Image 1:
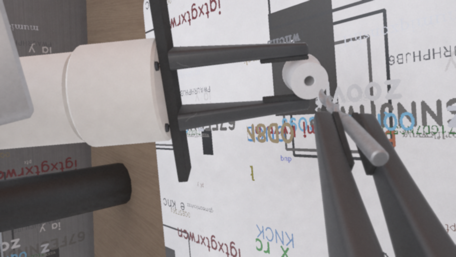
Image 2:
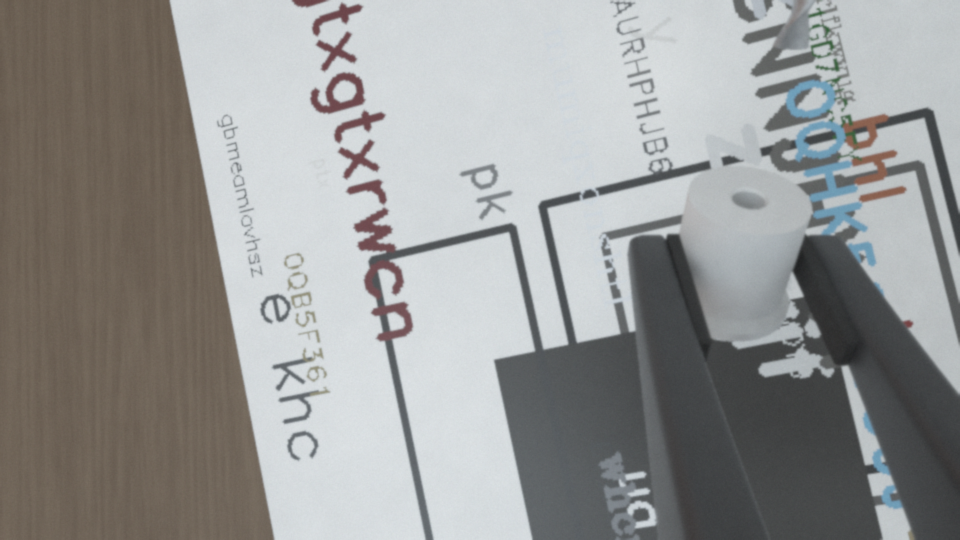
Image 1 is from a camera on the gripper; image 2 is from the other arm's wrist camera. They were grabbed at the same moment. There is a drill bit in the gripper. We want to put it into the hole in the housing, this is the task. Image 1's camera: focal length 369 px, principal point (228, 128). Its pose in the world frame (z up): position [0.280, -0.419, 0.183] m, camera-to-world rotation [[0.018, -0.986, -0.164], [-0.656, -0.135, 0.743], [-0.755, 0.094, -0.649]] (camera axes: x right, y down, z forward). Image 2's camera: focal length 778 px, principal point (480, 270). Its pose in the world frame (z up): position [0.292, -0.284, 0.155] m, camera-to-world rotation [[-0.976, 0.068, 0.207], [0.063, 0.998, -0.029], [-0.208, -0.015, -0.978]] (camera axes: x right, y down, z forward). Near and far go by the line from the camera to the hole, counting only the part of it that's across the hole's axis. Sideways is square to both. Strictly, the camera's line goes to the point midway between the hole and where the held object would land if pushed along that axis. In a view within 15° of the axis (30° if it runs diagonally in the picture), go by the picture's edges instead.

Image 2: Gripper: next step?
It's lined up and straight, so guide it straight in.
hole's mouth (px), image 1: (309, 81)
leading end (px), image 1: (321, 94)
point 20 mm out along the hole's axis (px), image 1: (317, 90)
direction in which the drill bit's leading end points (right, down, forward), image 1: [0.00, -0.34, 0.94]
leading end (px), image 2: (790, 46)
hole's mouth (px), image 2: (749, 198)
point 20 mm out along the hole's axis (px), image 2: (778, 90)
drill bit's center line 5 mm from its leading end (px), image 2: (799, 13)
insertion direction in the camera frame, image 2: [0.00, 0.76, 0.65]
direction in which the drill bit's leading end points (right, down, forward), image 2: [0.00, 0.76, 0.65]
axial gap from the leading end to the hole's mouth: 27 mm
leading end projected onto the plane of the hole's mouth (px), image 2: (749, 198)
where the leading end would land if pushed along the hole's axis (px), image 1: (309, 81)

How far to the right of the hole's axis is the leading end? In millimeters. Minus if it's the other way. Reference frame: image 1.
0
